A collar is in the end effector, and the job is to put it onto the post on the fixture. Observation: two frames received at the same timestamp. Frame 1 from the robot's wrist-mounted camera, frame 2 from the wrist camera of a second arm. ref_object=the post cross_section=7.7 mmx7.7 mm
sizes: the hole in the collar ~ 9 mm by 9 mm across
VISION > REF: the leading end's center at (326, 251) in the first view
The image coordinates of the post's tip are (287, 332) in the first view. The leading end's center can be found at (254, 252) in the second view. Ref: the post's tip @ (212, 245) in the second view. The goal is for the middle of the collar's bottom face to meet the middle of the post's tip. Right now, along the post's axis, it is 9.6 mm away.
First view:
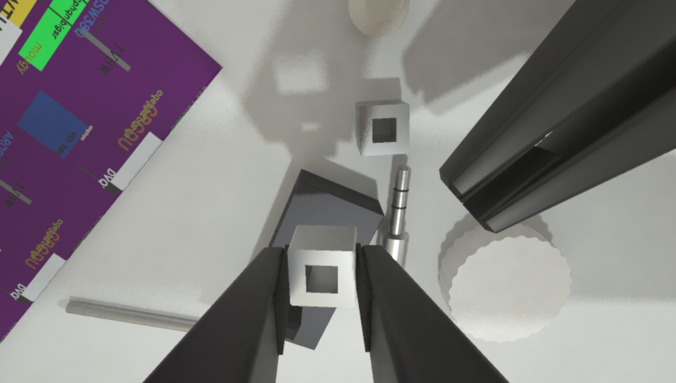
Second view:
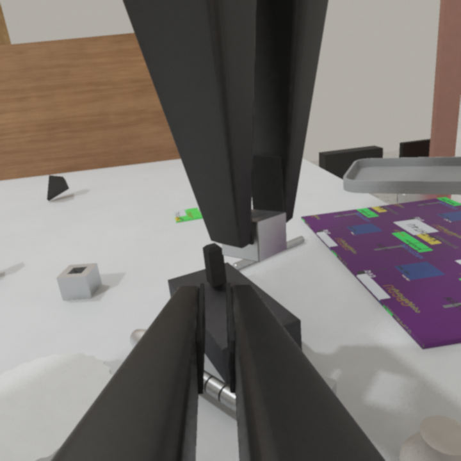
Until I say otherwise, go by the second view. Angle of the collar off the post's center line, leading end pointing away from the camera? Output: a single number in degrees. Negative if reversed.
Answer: -6
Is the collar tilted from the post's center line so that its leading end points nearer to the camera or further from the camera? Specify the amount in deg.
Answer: nearer, 6 deg
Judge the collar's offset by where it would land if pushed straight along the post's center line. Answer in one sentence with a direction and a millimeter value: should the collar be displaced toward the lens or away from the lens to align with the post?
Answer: It should be displaced 36.5 mm away from the lens.
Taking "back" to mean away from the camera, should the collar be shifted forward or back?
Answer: back
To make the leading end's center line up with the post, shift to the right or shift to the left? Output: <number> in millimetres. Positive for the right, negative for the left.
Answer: -17.9
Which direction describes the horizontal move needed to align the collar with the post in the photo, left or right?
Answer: Left
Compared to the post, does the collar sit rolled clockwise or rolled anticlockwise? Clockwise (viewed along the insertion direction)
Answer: anticlockwise
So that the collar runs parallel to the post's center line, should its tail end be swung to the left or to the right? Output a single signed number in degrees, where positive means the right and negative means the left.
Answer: -2
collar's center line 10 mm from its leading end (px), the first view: (323, 269)
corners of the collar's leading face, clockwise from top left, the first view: (296, 224), (356, 226), (356, 277), (298, 275)
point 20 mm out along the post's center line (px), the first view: (281, 375)
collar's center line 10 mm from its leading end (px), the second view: (253, 227)
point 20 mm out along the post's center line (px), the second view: (207, 205)
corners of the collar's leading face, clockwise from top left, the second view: (221, 255), (250, 243), (287, 249), (259, 262)
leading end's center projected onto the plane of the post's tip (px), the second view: (256, 274)
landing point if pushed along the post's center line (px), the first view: (326, 237)
